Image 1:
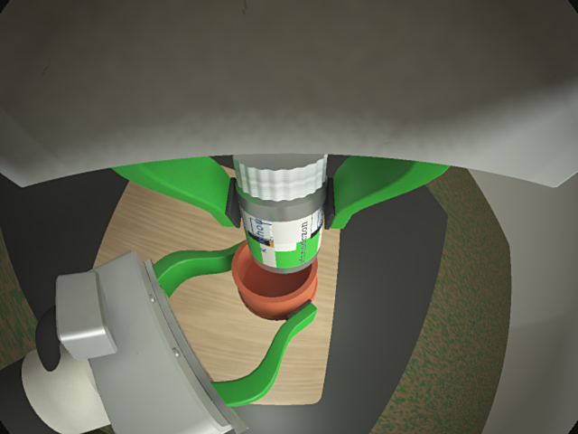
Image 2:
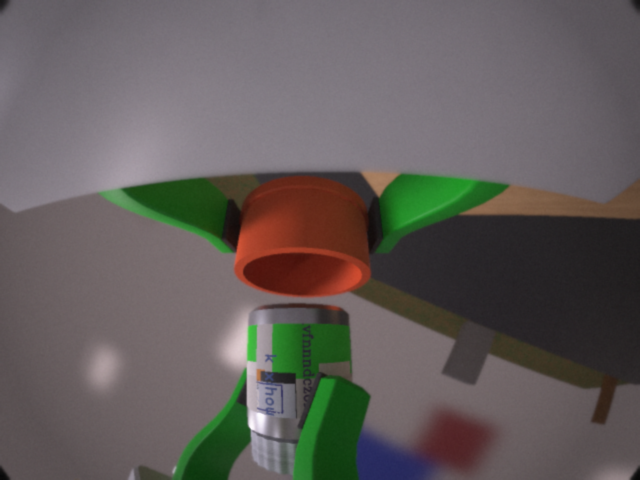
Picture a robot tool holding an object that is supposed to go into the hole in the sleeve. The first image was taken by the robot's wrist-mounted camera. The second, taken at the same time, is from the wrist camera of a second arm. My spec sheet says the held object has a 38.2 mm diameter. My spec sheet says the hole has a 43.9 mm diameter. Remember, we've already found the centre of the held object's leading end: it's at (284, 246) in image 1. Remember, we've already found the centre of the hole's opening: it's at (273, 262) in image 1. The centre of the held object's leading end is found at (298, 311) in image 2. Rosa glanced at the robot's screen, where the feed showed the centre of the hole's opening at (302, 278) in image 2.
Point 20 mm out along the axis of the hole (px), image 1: (270, 241)
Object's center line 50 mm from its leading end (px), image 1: (280, 163)
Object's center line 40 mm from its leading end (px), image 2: (300, 414)
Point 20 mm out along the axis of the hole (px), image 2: (300, 332)
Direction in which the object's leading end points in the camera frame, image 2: [-0.03, -0.90, 0.45]
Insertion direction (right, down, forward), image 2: [0.00, -0.87, 0.49]
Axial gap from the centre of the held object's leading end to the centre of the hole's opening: 11 mm
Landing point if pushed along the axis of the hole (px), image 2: (299, 285)
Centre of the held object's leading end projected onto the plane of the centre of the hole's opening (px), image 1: (285, 257)
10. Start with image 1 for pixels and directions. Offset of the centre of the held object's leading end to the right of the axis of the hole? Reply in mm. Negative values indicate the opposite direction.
7
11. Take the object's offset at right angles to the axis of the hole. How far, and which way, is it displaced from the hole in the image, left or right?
7 mm right
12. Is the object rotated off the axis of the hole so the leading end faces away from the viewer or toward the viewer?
Toward
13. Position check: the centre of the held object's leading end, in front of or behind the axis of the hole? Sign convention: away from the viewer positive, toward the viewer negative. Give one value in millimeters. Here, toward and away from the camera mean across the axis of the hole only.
3
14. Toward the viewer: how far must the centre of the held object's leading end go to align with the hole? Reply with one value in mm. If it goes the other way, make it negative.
3
